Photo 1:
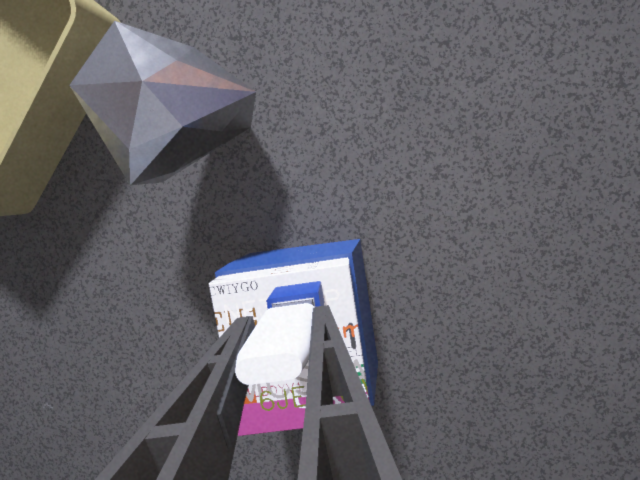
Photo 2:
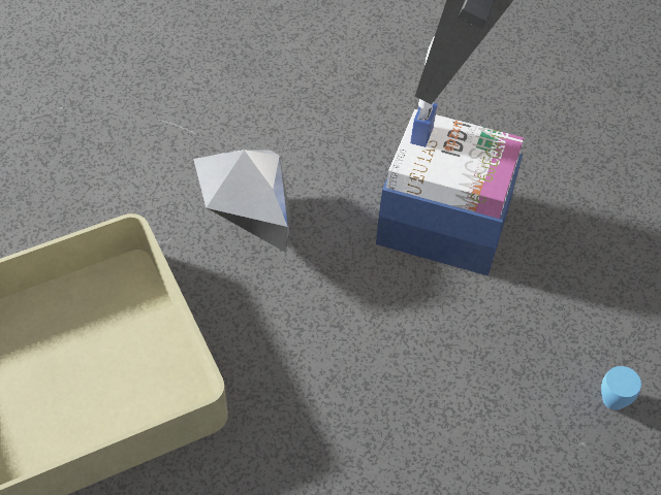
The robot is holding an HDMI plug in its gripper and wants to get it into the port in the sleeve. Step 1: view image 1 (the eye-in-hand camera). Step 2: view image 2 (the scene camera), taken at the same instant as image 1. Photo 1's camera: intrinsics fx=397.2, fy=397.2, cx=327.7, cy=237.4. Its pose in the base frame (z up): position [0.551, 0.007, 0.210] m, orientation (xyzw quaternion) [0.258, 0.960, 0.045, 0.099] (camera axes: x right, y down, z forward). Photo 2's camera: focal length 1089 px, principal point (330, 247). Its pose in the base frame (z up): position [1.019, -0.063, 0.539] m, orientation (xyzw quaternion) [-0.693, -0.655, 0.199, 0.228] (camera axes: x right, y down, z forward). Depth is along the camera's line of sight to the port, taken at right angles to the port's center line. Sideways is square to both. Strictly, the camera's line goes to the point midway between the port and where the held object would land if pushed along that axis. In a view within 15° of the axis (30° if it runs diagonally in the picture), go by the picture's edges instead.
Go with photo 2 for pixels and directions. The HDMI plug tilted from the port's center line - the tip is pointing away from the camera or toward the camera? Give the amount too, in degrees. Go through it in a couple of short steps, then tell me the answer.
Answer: Tip at (425, 111)
10 mm back along its center line: (427, 98)
If it were straight, that would be at (428, 98)
The difference has a component of 0.0 px toward the camera
At about 1.13 px/mm, that's 0.0 / 1.13 = 0.0 mm
Its rear end leans asin(0.0 / 10) = 0° that way
=> 0°
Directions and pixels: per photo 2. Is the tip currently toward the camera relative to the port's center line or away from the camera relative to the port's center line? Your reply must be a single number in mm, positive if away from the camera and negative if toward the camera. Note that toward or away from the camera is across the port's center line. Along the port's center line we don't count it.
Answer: 0.0
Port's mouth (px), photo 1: (294, 308)
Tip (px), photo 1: (293, 308)
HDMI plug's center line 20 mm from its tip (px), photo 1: (285, 327)
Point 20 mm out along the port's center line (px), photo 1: (285, 327)
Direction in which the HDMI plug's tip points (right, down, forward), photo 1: [0.04, -0.12, 0.99]
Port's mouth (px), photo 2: (425, 112)
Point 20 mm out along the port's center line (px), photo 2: (430, 84)
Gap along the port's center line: 0.2 mm
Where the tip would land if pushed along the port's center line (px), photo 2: (425, 112)
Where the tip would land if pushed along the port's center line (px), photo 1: (293, 308)
